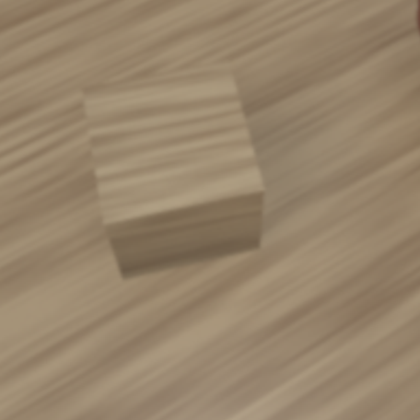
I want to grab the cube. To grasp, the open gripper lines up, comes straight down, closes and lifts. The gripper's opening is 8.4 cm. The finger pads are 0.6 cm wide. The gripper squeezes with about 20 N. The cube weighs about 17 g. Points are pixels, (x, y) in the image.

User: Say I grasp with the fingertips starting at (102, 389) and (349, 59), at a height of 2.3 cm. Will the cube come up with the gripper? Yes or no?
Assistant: No
